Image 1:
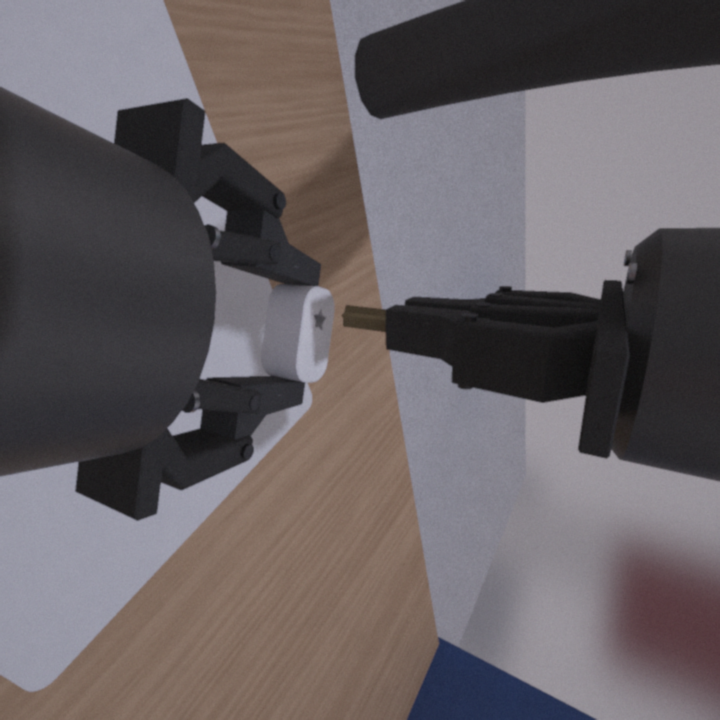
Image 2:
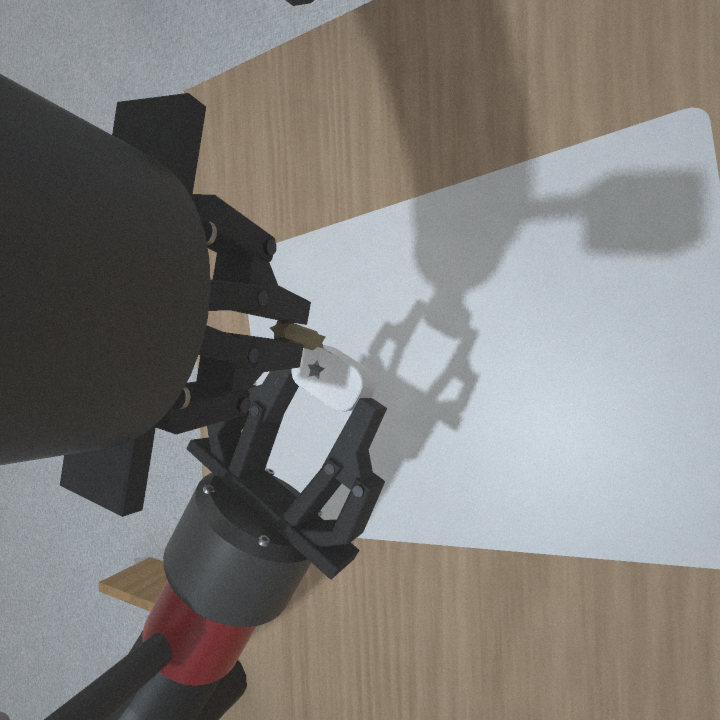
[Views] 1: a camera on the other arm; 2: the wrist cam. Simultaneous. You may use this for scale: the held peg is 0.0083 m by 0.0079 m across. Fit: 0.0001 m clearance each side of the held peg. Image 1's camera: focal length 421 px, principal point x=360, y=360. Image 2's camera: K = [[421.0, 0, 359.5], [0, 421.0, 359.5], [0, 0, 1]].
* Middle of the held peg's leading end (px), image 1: x=345, y=315
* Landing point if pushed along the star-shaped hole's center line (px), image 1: x=336, y=315
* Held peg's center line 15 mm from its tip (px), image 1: x=381, y=320
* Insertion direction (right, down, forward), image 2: [0.40, 0.06, 0.91]
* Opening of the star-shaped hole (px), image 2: x=315, y=369
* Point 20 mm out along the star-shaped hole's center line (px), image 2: x=289, y=367
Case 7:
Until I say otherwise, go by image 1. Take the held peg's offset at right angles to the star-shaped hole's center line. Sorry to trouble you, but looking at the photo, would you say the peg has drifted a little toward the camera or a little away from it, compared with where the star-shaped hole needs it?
away
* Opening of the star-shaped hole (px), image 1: x=319, y=320
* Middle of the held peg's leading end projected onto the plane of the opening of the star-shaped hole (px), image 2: x=322, y=342
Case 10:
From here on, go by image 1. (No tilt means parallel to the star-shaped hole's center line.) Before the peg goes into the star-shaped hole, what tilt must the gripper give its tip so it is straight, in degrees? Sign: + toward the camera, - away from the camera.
-3°
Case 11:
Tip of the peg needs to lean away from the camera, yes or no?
Yes
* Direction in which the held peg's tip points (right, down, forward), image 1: [-0.90, -0.15, 0.40]
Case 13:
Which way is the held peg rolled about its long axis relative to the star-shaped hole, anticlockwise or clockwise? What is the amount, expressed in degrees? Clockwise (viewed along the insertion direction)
Anticlockwise, 19°
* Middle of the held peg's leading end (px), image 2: x=317, y=341
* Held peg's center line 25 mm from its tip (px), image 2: x=286, y=331
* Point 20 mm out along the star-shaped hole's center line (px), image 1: x=368, y=326
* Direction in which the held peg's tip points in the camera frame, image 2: [0.37, 0.10, 0.92]
